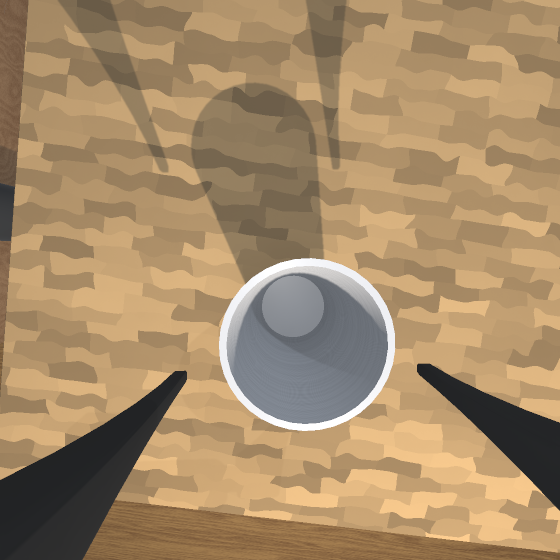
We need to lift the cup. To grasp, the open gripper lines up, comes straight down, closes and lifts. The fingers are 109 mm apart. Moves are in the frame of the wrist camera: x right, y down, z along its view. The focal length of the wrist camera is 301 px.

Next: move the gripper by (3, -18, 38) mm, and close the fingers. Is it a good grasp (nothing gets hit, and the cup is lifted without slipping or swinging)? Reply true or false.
true

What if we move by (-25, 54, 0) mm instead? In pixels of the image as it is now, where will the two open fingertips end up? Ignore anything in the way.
(134, 490) and (365, 481)

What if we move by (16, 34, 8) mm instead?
(225, 438) and (442, 430)

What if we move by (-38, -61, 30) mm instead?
(136, 250) and (326, 246)

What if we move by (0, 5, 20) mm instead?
(198, 373) and (400, 367)

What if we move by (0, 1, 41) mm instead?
(207, 355) and (385, 349)

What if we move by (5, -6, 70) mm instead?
(225, 335) and (379, 330)

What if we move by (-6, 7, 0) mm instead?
(173, 391) and (403, 383)
